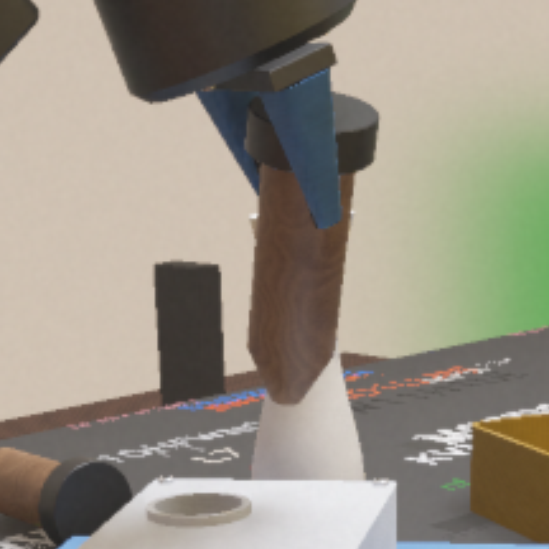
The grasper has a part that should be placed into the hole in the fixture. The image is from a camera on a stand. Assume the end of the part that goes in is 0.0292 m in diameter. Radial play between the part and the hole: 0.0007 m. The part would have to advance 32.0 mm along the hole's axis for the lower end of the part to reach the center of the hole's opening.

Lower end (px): (285, 398)
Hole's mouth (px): (198, 504)
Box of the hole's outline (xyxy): [154, 493, 243, 515]
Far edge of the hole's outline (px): (199, 493)
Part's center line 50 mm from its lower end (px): (300, 251)
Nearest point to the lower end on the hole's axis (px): (193, 408)
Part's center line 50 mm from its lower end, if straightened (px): (281, 241)
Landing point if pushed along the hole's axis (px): (288, 492)
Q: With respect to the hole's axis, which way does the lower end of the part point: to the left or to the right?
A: Left
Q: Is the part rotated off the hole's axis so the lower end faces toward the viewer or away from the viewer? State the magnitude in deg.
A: Away, 15°
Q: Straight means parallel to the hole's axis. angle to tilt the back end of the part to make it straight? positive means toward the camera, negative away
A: -15°
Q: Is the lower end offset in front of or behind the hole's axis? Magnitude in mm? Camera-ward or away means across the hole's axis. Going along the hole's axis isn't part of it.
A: Can't tell exactly from this view: probably between 6.0 mm behind and 22.0 mm behind. I'd look again from closer, or from another side.
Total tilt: 16°
